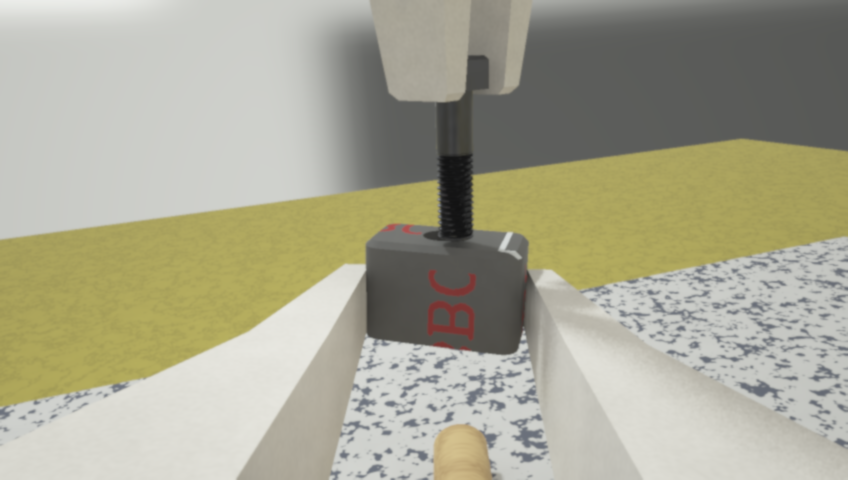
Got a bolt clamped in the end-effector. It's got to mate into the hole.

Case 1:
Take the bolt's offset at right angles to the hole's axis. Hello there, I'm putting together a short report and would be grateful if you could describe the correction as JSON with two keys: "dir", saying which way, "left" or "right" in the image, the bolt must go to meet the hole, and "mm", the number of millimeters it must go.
{"dir": "left", "mm": 3.1}
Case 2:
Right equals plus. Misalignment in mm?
3.1 mm
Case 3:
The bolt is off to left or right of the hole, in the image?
Right
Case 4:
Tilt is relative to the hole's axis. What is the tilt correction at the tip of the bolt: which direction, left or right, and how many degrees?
Left, 2.4°
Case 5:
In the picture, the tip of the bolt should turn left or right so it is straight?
left
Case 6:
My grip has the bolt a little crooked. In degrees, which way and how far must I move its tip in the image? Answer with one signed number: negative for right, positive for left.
2.4°
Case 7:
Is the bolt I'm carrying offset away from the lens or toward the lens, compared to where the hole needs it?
It's offset toward the lens.
